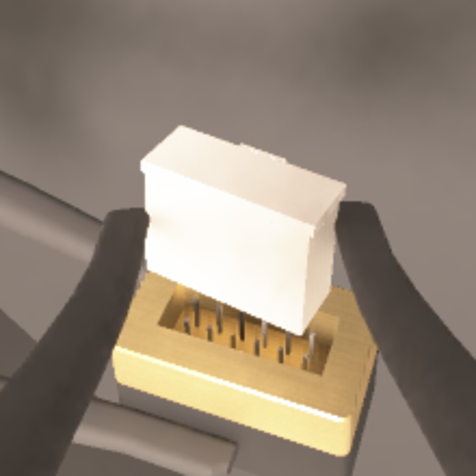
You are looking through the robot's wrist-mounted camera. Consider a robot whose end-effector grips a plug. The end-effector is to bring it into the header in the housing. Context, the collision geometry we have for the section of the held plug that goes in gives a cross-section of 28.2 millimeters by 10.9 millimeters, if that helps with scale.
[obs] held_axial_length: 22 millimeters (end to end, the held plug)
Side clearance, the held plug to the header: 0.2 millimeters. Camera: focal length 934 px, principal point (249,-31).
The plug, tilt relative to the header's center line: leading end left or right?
left
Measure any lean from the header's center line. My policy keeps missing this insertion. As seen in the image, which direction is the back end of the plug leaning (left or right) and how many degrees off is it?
Right, 4 degrees
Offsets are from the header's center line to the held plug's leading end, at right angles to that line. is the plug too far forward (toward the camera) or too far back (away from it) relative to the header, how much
too far back, 1.2 mm
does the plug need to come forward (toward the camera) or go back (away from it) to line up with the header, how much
forward, 1.2 mm
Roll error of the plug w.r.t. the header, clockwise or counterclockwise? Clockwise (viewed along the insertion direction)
clockwise
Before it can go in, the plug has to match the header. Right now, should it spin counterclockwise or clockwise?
counterclockwise
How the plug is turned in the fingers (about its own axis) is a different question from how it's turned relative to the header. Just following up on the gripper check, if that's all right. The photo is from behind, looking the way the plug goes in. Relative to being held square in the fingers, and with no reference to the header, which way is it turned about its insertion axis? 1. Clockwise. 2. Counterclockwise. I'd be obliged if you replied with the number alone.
1
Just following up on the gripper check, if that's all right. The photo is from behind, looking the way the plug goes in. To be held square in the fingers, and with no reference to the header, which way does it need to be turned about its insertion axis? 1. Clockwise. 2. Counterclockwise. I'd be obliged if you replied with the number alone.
2
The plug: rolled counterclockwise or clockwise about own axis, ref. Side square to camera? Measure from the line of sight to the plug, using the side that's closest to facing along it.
clockwise
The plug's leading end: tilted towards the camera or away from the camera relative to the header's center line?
towards
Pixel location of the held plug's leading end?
(237,281)
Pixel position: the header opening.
(248,321)
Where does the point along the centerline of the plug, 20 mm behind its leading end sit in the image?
(242,180)
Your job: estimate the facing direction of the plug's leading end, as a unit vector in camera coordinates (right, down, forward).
[-0.04, 0.91, 0.41]
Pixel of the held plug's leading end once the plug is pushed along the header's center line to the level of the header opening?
(238,315)
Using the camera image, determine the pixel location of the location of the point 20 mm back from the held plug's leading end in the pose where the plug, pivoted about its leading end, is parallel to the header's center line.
(234,195)
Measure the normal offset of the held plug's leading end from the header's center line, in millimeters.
2.1 mm
